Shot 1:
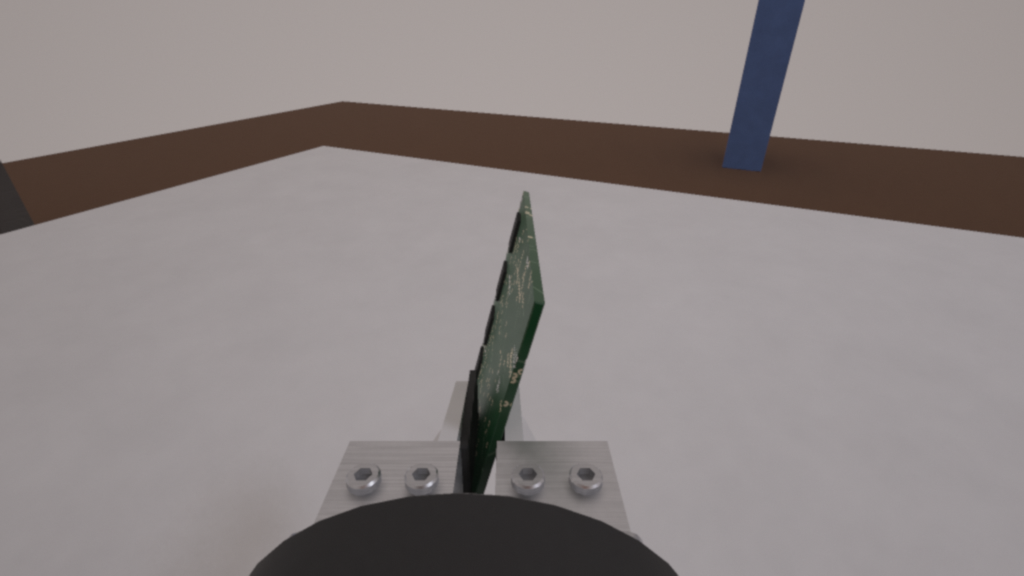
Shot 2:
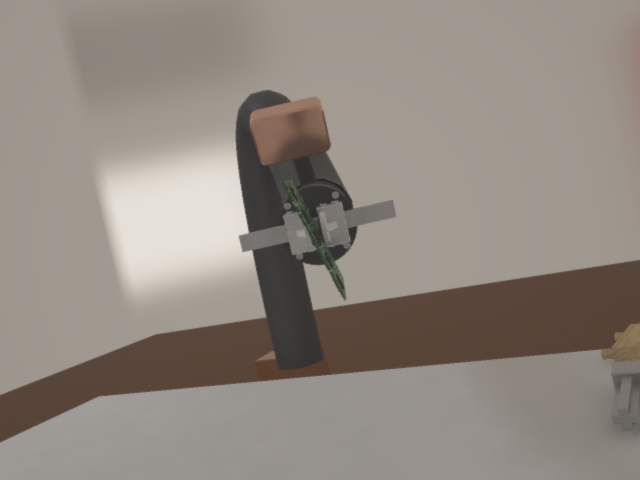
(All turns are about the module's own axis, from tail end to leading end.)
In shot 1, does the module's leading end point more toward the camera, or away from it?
away
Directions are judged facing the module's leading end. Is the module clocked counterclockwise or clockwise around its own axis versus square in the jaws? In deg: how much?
14.5° counterclockwise
